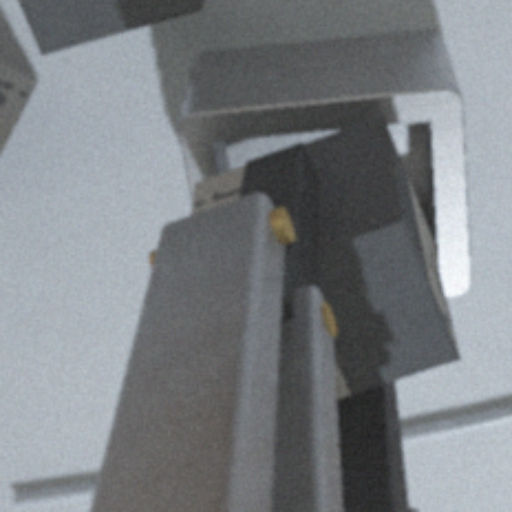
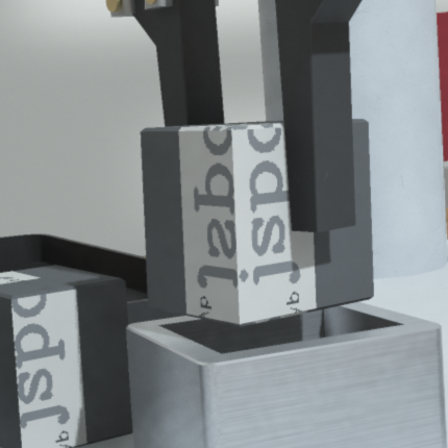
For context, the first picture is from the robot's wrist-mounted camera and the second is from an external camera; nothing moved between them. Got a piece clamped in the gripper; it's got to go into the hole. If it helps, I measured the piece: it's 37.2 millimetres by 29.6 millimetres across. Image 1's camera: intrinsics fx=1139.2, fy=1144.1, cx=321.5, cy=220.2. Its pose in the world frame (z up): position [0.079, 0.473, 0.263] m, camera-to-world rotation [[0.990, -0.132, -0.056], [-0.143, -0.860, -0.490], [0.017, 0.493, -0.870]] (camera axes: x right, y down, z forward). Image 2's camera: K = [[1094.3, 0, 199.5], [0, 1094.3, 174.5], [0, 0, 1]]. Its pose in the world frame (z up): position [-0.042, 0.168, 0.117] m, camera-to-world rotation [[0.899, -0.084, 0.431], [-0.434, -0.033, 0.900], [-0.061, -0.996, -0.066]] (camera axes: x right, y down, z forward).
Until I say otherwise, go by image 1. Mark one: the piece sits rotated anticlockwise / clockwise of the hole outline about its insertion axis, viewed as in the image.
anticlockwise

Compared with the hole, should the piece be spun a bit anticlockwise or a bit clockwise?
clockwise

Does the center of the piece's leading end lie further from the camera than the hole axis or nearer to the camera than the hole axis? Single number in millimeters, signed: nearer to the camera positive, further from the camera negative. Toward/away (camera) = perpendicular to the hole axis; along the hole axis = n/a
1.9

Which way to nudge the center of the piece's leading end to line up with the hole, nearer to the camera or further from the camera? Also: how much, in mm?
1.9 mm further

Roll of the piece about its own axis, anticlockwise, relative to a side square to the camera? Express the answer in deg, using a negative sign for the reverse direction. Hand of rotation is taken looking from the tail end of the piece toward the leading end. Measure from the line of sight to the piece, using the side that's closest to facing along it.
18

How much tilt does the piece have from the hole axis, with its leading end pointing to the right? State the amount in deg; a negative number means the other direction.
-1

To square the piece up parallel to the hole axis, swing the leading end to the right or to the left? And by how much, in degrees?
1° right

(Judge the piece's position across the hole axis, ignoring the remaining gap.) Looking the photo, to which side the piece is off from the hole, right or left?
Left

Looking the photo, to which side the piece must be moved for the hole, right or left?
Right

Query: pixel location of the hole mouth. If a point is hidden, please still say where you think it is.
(330, 209)

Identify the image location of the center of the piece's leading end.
(316, 212)

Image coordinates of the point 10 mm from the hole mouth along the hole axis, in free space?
(331, 235)

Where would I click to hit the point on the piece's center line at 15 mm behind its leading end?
(319, 254)

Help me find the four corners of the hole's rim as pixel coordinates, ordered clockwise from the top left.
(213, 142), (431, 120), (440, 272), (237, 291)

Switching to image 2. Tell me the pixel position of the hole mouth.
(277, 324)

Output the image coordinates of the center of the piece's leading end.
(261, 304)

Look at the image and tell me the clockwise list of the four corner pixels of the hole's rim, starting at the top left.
(157, 325), (323, 301), (405, 324), (221, 354)

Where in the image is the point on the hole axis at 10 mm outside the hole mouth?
(274, 277)

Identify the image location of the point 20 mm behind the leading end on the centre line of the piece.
(257, 209)

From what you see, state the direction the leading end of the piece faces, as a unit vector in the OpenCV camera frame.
[0.04, 1.00, 0.06]

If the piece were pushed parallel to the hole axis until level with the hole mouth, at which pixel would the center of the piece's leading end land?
(262, 324)

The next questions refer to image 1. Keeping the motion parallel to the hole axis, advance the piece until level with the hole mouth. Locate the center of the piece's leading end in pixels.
(316, 201)
